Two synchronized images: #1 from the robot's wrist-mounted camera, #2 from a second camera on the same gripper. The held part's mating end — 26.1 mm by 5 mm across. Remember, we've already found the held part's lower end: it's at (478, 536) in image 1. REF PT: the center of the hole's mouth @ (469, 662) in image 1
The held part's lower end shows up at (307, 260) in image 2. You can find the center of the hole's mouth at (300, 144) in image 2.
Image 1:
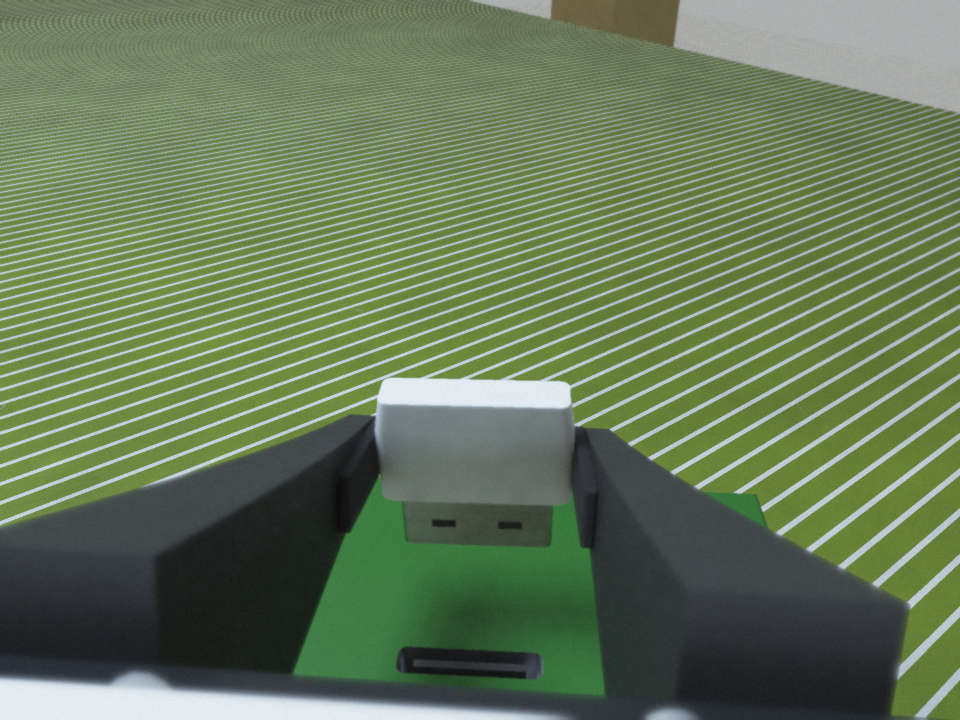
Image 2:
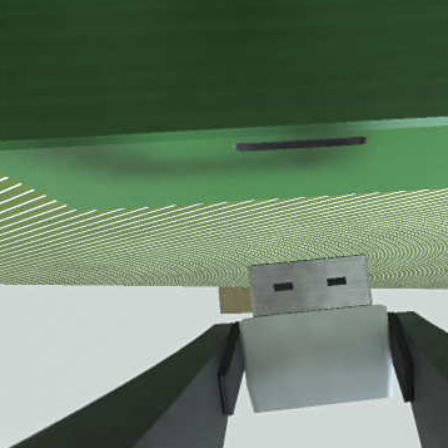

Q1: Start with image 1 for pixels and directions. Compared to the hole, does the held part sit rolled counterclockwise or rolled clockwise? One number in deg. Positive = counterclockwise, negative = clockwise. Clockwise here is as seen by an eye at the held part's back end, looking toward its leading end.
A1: -1
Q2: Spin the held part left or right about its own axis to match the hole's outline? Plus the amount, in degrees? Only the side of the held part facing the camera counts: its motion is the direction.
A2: right, 1°
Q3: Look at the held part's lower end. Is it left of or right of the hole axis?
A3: right
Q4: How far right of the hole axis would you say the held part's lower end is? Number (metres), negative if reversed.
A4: 0.001
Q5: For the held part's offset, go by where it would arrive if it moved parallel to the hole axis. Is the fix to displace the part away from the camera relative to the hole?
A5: No
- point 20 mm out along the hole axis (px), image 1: (470, 587)
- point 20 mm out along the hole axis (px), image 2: (308, 243)
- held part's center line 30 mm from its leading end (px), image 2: (322, 397)
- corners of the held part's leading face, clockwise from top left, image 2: (246, 265), (367, 253), (366, 256), (249, 268)
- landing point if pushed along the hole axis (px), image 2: (299, 157)
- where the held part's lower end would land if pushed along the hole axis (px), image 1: (477, 619)
